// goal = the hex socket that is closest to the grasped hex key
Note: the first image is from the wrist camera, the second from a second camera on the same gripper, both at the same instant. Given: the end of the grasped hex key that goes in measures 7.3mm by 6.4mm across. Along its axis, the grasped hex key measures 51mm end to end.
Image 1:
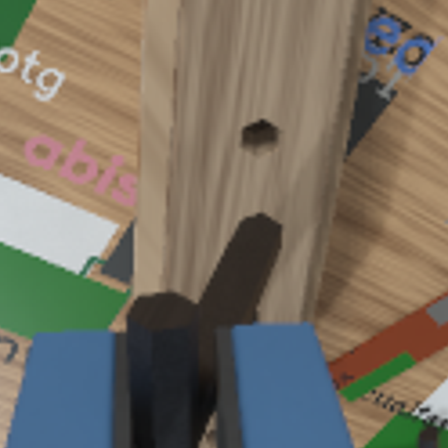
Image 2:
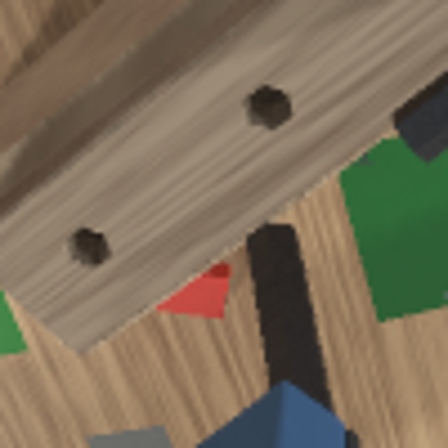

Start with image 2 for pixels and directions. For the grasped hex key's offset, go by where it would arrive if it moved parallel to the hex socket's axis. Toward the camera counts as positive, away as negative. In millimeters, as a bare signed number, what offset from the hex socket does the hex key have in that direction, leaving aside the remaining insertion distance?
-4

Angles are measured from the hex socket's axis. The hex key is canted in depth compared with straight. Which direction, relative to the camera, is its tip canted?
Toward the camera

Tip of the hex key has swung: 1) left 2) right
1

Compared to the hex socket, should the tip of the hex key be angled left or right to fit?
Right.
